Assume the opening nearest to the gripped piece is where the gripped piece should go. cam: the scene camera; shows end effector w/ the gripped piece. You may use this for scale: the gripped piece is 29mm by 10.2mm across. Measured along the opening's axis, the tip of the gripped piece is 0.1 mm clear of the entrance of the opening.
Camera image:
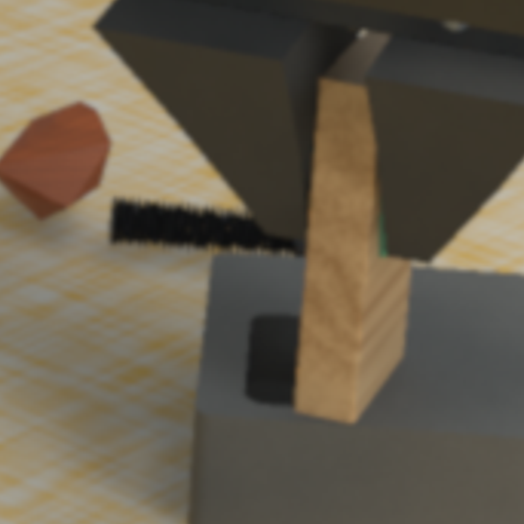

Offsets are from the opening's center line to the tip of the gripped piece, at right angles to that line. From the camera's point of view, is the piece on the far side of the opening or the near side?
The near side
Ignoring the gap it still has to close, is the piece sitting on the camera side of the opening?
Yes
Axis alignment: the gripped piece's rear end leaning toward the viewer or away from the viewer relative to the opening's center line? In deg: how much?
0 deg
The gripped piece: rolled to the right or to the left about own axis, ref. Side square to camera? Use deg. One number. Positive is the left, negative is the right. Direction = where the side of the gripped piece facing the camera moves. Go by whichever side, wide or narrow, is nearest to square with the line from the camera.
15
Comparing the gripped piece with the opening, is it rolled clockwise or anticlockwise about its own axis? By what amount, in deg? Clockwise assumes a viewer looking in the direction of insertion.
17 deg clockwise
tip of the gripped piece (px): (349, 382)
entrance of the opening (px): (298, 359)
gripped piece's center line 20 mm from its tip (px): (359, 273)
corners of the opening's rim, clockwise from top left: (250, 311), (350, 319), (349, 411), (243, 403)
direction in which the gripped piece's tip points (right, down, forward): [-0.07, 0.94, 0.34]
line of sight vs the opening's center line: 65 deg
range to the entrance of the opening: 55.9 cm
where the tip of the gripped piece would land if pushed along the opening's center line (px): (349, 383)
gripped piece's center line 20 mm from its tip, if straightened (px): (359, 273)
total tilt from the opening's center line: 0 deg
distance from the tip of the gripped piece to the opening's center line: 11.6 mm
